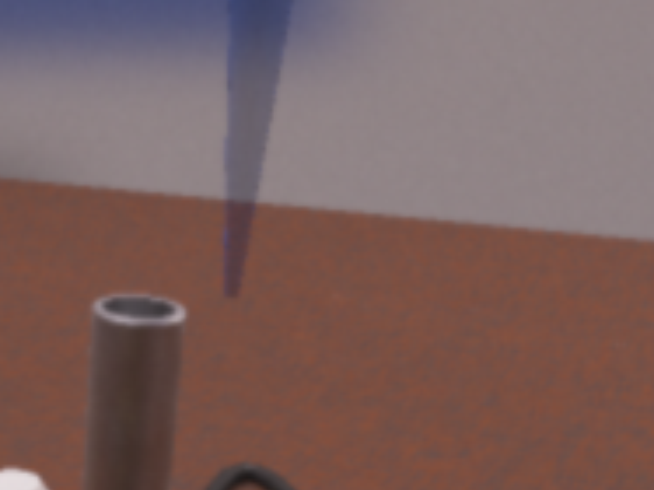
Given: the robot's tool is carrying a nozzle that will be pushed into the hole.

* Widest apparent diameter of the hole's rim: 76 px
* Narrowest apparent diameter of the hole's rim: 21 px
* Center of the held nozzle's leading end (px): [230, 296]

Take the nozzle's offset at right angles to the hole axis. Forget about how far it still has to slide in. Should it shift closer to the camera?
No

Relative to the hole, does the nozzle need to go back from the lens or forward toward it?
Back from the lens, 6.5 mm.
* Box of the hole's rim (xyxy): [101, 296, 177, 318]
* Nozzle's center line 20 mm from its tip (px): [246, 143]
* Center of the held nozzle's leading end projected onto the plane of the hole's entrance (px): [227, 328]
